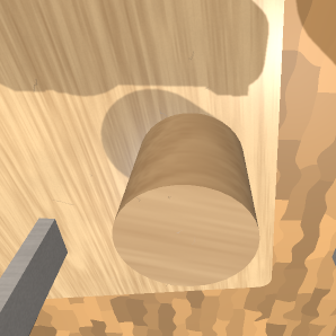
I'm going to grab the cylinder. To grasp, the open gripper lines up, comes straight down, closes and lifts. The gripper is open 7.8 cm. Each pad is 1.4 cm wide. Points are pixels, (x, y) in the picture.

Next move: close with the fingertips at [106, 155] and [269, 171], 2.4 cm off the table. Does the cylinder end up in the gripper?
Yes
